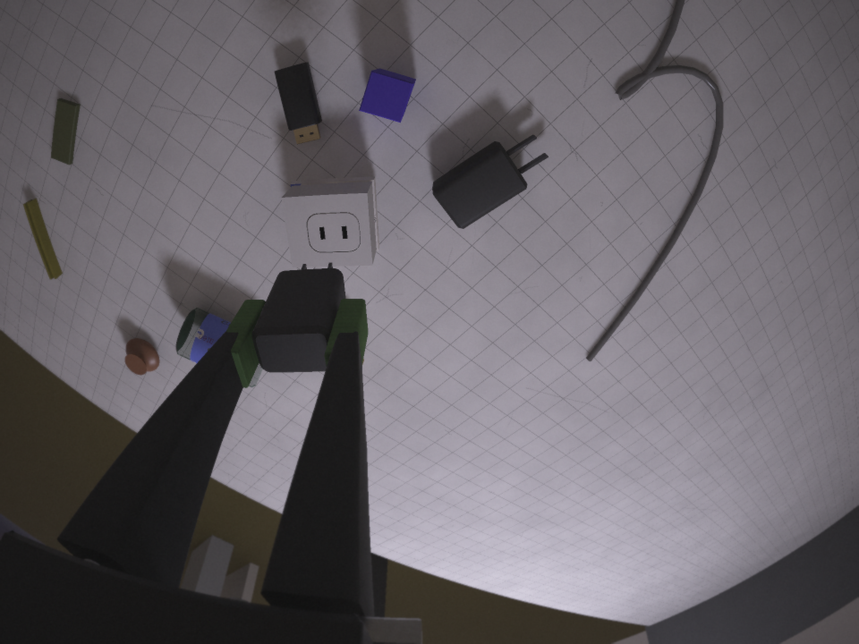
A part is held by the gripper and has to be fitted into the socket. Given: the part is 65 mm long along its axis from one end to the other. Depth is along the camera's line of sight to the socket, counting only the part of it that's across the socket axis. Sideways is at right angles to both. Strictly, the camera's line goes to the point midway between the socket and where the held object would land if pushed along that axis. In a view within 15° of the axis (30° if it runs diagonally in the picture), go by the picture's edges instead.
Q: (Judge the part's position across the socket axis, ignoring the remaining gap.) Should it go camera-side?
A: Yes.

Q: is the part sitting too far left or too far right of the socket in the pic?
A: too far right

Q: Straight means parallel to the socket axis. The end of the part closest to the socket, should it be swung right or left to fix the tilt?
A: It should be swung right.

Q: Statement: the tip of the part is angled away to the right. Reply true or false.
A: false

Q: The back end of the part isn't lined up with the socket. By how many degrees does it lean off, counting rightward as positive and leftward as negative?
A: +3.4°
